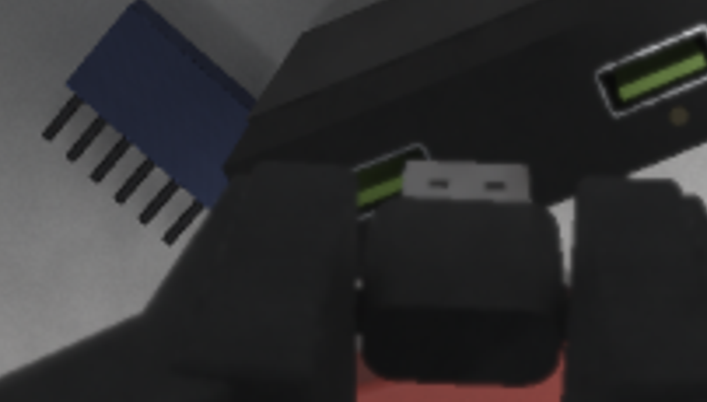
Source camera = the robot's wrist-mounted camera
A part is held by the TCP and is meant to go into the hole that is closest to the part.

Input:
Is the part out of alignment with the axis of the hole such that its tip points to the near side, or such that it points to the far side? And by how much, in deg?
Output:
Near side, 3.5°
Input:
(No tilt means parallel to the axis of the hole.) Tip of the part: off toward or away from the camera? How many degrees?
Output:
Toward, 3.5°
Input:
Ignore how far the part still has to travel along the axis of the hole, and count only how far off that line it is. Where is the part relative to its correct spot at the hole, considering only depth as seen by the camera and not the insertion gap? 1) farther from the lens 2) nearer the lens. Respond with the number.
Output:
2
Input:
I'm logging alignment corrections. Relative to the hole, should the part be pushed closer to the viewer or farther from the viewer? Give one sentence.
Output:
It should be pushed farther from the viewer.
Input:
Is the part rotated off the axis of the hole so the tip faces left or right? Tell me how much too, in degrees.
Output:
Left, 1.7°
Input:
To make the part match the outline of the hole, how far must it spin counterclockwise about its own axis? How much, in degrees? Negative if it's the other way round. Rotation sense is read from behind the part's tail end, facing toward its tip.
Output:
25.9
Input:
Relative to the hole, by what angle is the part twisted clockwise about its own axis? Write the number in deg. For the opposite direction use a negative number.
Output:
25.9
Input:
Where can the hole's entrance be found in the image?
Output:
(377, 186)
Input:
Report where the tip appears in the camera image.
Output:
(466, 182)
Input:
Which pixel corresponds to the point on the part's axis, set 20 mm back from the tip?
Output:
(463, 275)
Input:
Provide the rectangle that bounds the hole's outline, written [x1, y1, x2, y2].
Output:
[316, 145, 439, 225]
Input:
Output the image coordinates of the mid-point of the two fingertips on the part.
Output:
(462, 308)
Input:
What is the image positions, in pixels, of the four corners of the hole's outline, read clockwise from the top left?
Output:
(316, 186), (420, 145), (439, 185), (335, 225)
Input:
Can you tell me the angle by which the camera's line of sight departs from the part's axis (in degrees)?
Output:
23.5°
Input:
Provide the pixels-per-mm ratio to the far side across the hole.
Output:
8.6
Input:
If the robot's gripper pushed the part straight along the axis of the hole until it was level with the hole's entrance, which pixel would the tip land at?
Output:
(470, 144)
